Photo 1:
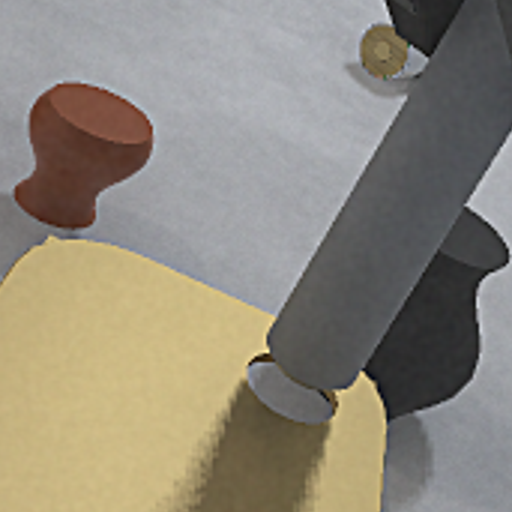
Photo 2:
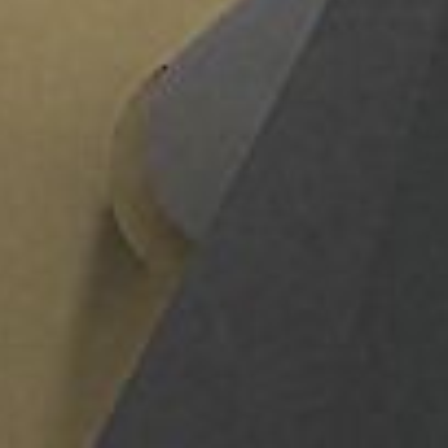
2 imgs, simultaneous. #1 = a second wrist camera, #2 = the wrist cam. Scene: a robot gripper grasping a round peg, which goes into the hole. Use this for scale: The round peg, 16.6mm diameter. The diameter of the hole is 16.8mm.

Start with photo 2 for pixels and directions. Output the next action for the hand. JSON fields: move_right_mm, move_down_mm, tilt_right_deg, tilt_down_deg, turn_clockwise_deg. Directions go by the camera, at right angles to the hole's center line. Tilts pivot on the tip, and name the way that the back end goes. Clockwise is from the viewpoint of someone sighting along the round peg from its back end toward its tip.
{"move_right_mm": 0.0, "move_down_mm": -0.1, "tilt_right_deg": 0, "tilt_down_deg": 0, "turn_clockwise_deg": 0}
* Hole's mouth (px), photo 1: [292, 387]
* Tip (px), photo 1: [306, 364]
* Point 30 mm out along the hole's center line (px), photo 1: [377, 246]
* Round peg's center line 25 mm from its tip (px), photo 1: [378, 247]
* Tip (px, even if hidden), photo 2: [228, 144]
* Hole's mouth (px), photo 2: [202, 164]
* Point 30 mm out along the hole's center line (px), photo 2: [368, 30]
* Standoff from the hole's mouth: 5.1 mm
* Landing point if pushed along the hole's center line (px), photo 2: [202, 165]
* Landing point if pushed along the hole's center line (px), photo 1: [292, 387]
